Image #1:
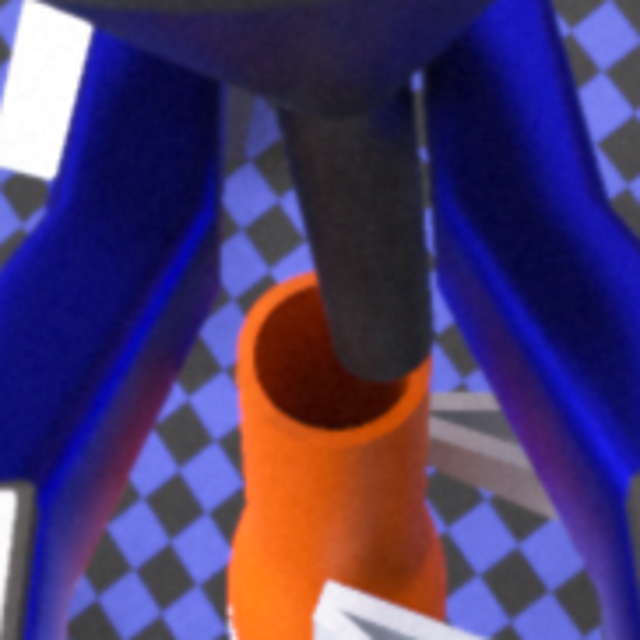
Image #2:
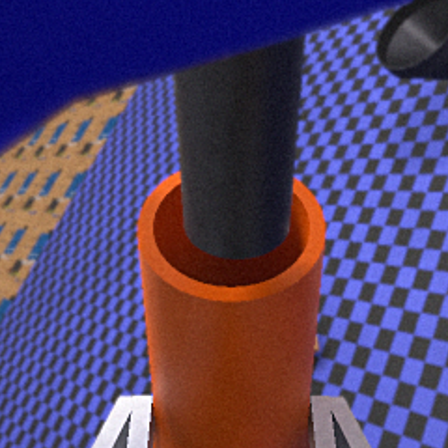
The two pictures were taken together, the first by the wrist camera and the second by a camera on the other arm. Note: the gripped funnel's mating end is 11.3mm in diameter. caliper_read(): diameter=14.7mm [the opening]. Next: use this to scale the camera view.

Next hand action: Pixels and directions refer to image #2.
Swing the gripped funnel's rear end 7° nearer to the camera, pivoting on its leading end. Move the gripped funnel 4.6 mm further from the camera. Then slide it straight in.
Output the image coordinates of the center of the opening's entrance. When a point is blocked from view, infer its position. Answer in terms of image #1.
(334, 354)
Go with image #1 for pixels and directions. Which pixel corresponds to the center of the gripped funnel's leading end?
(384, 335)
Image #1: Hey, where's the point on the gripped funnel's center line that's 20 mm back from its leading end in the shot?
(358, 186)
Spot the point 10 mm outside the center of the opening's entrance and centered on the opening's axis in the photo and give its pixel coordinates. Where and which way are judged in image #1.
(333, 289)
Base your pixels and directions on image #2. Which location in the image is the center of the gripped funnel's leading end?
(236, 222)
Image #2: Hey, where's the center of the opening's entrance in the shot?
(231, 222)
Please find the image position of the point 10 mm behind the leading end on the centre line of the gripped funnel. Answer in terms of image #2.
(237, 122)
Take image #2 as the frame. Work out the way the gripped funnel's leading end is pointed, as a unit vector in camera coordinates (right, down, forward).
[0.00, 0.90, 0.44]
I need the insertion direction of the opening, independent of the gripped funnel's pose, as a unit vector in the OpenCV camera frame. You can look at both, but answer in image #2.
[0.00, 0.84, 0.54]
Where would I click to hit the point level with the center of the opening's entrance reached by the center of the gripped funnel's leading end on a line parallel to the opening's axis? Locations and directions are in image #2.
(236, 261)
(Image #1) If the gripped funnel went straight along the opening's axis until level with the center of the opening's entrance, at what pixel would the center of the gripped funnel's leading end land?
(383, 366)
